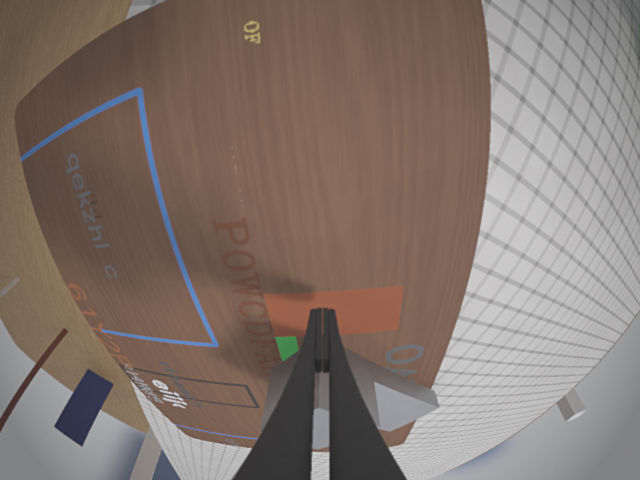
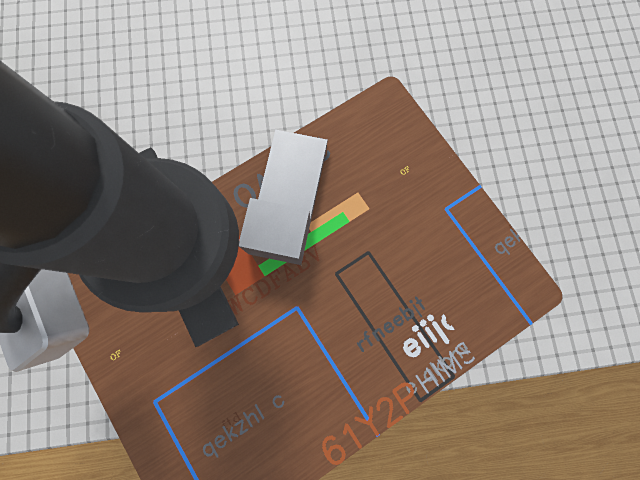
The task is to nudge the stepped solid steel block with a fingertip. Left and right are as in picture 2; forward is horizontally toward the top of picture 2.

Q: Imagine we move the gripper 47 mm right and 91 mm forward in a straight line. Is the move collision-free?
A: No.
